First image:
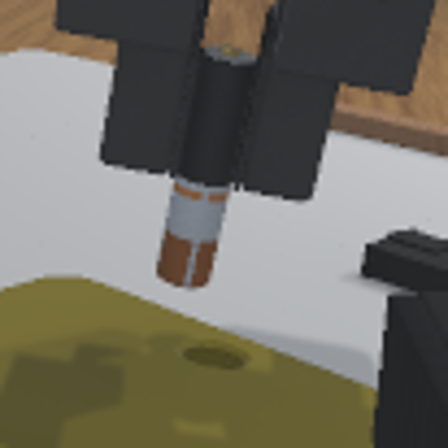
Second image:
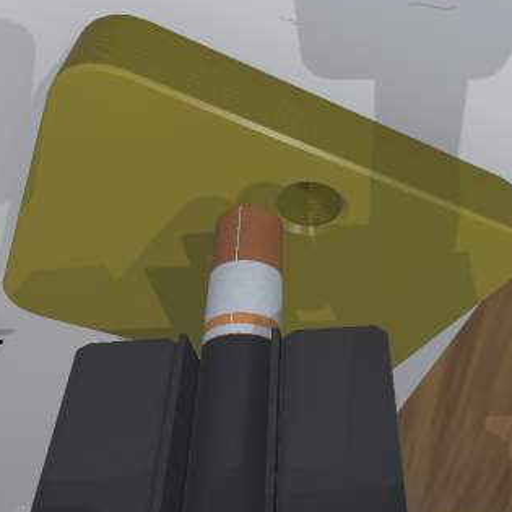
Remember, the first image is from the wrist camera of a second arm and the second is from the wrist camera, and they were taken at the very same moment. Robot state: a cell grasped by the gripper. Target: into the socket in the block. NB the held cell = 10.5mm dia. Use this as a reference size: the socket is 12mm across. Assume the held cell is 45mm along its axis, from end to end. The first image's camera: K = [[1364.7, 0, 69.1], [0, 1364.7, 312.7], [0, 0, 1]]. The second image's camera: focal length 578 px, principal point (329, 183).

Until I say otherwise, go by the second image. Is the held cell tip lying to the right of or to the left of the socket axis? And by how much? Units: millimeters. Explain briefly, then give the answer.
Tip at (249, 225), socket at (309, 209)
Gap along the axis ≈ 10.8 mm
Pushed straight in, it lands at (256, 176)
Its miss has a component of 55.2 px to the left
Scale that way ≈ 5.74 px/mm
Offset = 55.2 / 5.74 = 9.6 mm
So: 9.6 mm left

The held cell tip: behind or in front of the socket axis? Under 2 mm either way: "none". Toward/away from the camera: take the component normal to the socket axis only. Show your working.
The second image: tip at (249, 225), socket at (309, 209)
The first image: tip at (182, 277), socket at (214, 353)
Let g be the gap along the axis, d the offset away from the second image's camera, and s the offset to the right in the second image
s ≈ -9.6 mm
In the second image it looks 2.8 mm out along the axis: 0.74 g + 0.67 d + 0.04 s = 2.8
In the first image it looks 13.2 mm out along the axis: 0.93 g - 0.36 d - 0.05 s = 13.2
Solving: g = 10.9 mm, d = -7.3 mm
So: in front

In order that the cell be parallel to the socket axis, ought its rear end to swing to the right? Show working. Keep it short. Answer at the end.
Tip at (249, 225)
30 mm back along its center line: (236, 422)
If it were straight, that would be at (222, 414)
The difference has a component of 13.8 px to the right
At about 8.29 px/mm, that's 13.8 / 8.29 = 1.7 mm
Its rear end leans asin(1.7 / 30) = 3° that way, so its tip points to the left
So: no

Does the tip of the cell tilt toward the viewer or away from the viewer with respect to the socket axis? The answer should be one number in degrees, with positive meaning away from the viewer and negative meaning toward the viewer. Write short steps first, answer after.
Tip at (249, 225)
30 mm back along its center line: (236, 422)
If it were straight, that would be at (222, 414)
The difference has a component of 8.0 px away from the viewer
At about 3.42 px/mm, that's 8.0 / 3.42 = 2.3 mm
Its rear end leans asin(2.3 / 30) = 4° that way, so its tip points toward the viewer
So: -4
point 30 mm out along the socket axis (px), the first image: (241, 200)
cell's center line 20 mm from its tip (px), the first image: (203, 180)
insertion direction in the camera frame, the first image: [-0.13, 0.93, 0.35]
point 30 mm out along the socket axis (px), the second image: (301, 364)
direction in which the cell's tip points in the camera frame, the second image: [-0.04, -0.76, 0.64]
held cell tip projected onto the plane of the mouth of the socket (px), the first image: (173, 330)
